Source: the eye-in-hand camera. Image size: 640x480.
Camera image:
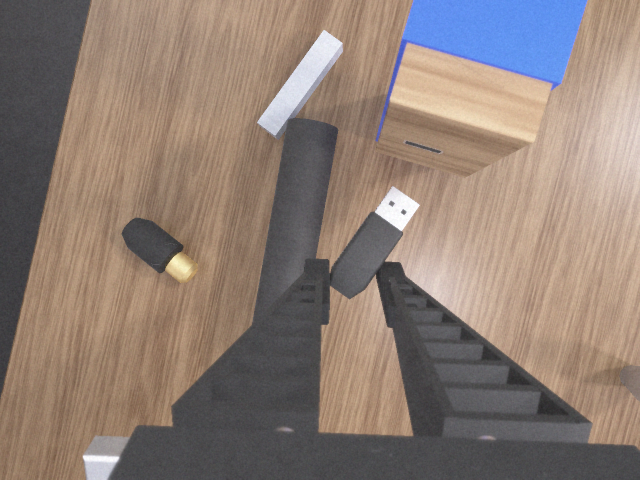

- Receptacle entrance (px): (422, 147)
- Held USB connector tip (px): (405, 196)
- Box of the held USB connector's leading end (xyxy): [390, 185, 420, 206]
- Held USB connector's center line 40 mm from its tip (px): (342, 285)
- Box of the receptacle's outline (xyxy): [404, 140, 441, 153]
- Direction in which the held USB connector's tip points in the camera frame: [0.58, -0.81, 0.07]
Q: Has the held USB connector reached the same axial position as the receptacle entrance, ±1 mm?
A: No
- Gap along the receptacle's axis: 16.7 mm
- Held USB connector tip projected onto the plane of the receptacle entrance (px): (418, 152)
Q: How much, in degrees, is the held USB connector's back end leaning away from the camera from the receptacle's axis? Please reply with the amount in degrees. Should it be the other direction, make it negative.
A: -8
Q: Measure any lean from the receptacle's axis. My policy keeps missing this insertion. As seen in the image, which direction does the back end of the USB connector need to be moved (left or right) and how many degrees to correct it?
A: Right, 17 degrees
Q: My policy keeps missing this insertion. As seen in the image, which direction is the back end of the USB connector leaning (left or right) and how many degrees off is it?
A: Left, 17 degrees
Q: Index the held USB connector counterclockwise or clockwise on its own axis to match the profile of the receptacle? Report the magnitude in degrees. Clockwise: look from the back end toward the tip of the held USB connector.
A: Counterclockwise, 3°
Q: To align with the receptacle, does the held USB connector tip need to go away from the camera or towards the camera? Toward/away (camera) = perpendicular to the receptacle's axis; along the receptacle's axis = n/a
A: Towards
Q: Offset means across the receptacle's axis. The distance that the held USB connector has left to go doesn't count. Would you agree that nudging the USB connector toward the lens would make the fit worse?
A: No
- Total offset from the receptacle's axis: 10.2 mm
